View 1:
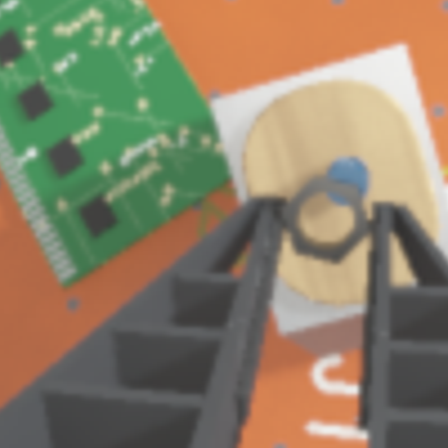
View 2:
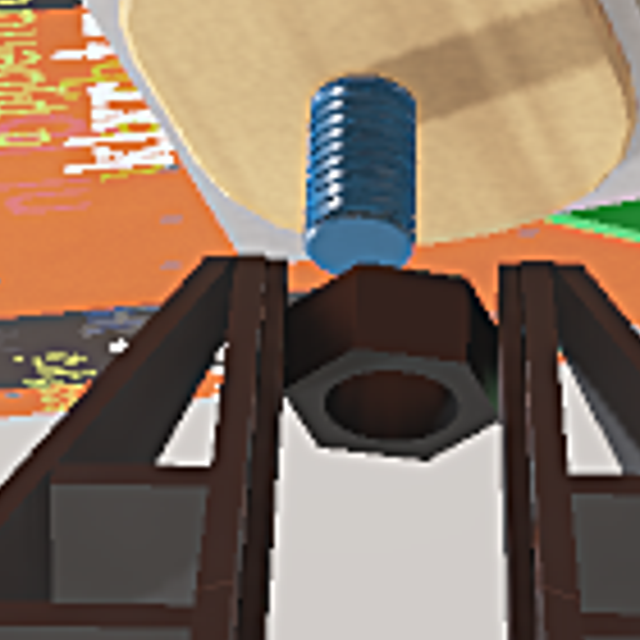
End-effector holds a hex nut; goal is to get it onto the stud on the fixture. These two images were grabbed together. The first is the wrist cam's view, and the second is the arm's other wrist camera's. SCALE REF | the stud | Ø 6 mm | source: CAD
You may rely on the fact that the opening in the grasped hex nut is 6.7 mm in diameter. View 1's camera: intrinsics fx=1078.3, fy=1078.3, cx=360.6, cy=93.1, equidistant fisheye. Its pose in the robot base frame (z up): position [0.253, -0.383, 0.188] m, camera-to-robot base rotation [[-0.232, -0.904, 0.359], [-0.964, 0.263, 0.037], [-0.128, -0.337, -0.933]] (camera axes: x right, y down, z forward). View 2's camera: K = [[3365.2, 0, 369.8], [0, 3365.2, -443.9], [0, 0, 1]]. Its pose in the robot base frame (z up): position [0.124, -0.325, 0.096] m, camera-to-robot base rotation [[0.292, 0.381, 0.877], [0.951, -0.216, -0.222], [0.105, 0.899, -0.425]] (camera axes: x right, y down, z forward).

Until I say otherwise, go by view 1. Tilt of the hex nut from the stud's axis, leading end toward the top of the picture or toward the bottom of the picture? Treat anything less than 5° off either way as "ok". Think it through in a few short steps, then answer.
Leading end at (327,216)
10 mm back along its center line: (324,225)
If it were straight, that would be at (322,229)
The difference has a component of 3.6 px toward the top of the picture
At about 8.57 px/mm, that's 3.6 / 8.57 = 0.4 mm
Its back end leans asin(0.4 / 10) = 2° that way, so its leading end points toward the bottom of the picture
=> ok

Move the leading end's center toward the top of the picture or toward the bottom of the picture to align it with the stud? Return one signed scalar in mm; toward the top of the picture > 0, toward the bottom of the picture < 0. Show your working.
Leading end at (327,216), stud at (346,184)
Gap along the axis ≈ 6.4 mm
Pushed straight on, it lands at (330,208)
Its miss has a component of 24.4 px toward the bottom of the picture
Scale that way ≈ 7.63 px/mm
Offset = 24.4 / 7.63 = 3.2 mm
=> 3.2

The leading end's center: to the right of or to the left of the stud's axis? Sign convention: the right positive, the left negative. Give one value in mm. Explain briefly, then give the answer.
Leading end at (327,216), stud at (346,184)
Gap along the axis ≈ 6.4 mm
Pushed straight on, it lands at (330,208)
Its miss has a component of 16.1 px to the left
Scale that way ≈ 7.7 px/mm
Offset = 16.1 / 7.7 = 2.1 mm
=> -2.1
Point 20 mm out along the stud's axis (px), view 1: (339,206)
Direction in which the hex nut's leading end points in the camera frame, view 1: [0.01, 0.00, 1.00]
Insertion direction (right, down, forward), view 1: [0.02, -0.04, 1.00]
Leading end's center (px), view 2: (394,316)
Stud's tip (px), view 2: (359,249)
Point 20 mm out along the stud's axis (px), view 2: (348,595)
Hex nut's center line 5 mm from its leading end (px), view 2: (391,404)
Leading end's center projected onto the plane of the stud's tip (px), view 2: (396,212)
